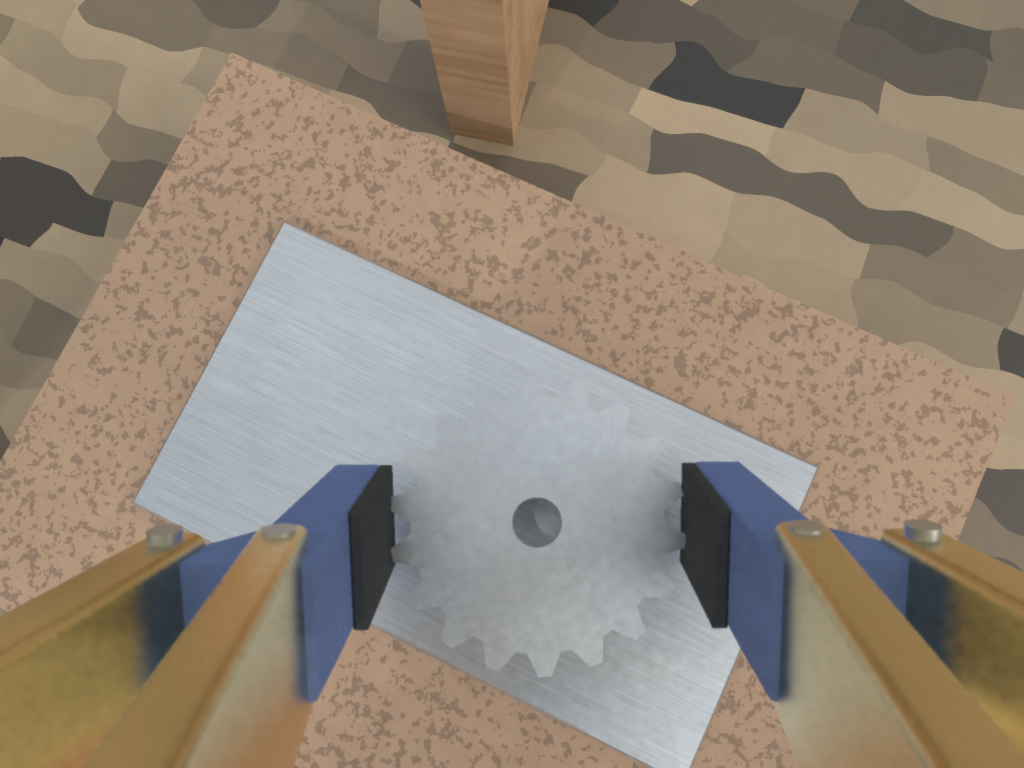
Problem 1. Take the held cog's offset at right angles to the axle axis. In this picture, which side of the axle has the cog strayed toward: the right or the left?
It has strayed toward the left.
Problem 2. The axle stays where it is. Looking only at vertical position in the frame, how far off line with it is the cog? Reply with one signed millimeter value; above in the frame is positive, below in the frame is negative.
-1.5 mm
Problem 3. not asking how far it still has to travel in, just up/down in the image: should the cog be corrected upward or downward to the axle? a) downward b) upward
b
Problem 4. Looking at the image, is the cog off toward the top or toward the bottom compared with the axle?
It's off toward the bottom of the image.
